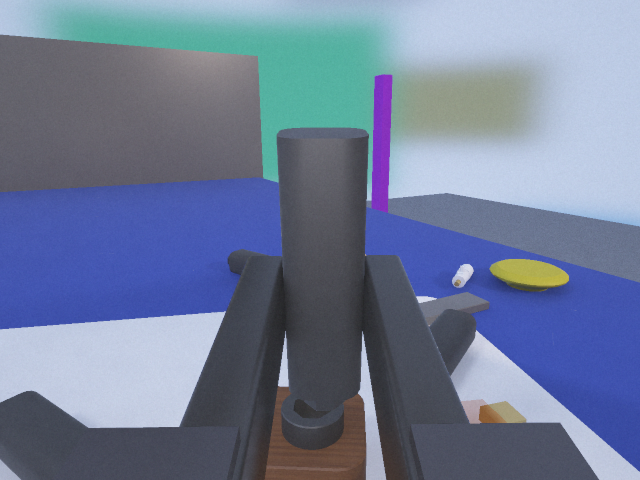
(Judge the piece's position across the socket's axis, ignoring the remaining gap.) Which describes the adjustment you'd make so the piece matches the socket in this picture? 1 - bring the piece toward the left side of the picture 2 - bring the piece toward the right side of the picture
1
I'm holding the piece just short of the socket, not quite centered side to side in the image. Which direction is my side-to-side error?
Rightward.
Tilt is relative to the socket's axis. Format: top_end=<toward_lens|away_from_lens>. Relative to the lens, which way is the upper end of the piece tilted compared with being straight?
top_end=toward_lens
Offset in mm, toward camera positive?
13.6 mm
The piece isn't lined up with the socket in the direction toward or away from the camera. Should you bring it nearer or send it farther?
Farther
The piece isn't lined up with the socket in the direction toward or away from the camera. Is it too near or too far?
Too near
